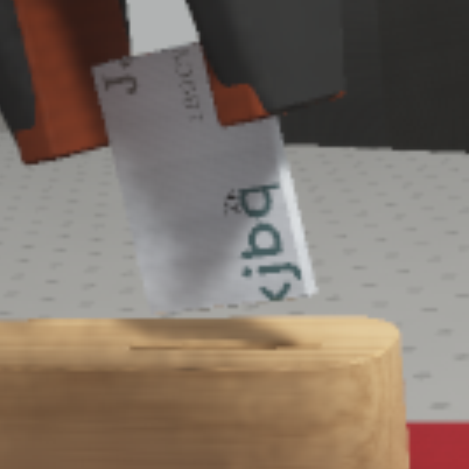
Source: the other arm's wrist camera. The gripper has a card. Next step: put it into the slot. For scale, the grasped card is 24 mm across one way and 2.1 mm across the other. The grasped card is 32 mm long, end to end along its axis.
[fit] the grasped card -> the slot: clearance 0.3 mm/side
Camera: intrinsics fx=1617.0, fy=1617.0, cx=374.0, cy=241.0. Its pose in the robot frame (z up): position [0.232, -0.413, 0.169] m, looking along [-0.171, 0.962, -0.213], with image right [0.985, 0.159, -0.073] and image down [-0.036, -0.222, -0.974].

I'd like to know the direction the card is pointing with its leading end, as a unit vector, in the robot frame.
[0.15, -0.06, -0.99]

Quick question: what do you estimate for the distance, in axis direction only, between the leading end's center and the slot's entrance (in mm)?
5.1 mm

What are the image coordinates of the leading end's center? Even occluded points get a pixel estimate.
[231, 304]

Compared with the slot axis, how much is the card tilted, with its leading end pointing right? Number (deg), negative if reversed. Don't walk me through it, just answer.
8

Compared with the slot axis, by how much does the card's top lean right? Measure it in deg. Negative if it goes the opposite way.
-8

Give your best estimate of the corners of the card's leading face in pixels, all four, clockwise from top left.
[151, 316], [161, 311], [317, 292], [307, 297]

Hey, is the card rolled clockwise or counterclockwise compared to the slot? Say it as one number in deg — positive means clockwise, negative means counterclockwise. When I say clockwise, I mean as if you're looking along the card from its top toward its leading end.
16

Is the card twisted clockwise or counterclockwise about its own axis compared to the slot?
clockwise

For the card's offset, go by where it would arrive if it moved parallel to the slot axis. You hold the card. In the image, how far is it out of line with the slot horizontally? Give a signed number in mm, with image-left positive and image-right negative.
-1.6 mm

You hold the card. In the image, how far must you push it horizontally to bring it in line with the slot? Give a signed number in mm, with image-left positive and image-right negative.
+1.6 mm

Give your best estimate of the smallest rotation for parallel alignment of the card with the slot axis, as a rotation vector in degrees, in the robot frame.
[3, 9, 0]

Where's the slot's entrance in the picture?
[222, 345]

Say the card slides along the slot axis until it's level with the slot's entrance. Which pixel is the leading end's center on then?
[235, 344]

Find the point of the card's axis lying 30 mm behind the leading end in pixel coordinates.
[175, 63]

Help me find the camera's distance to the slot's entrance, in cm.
20.0 cm

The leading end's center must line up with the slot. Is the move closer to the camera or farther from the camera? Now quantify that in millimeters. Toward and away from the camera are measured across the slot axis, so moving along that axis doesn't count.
farther, 0.5 mm

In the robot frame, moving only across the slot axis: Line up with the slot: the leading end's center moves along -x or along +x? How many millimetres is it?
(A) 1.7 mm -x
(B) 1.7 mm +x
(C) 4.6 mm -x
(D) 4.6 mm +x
A

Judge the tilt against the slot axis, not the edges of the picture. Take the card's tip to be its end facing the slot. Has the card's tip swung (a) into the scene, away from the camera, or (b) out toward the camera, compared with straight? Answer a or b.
b

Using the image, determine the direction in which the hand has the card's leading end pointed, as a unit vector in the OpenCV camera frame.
[0.21, 0.97, 0.13]
